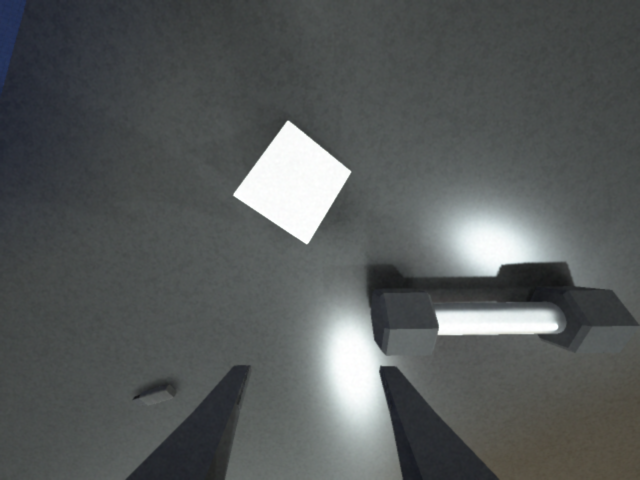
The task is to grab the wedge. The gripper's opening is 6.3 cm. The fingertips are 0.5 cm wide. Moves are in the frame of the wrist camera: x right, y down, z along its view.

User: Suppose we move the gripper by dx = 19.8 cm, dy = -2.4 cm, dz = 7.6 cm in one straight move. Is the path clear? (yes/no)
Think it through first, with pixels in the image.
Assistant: Path of the gripper's tip: (315, 368) to (559, 287)
Height above the table: 8.6 cm to 0.9 cm
After 15.8 cm, a finger hits the dumbbell at (584, 314).
Answer: no
